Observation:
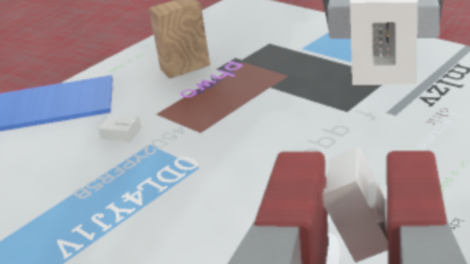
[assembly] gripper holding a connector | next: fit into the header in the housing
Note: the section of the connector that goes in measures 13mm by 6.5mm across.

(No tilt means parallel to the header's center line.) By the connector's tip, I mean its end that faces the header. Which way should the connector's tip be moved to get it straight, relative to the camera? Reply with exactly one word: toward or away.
toward
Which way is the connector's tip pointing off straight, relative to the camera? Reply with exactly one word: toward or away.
away
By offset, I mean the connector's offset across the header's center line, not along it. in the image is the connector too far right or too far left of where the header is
too far left
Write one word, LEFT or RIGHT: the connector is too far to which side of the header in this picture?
LEFT
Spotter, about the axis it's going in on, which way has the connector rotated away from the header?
Counterclockwise
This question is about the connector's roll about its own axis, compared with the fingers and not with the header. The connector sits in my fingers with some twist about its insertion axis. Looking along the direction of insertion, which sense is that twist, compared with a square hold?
Counterclockwise
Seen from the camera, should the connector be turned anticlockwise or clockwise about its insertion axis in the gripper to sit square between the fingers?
Clockwise
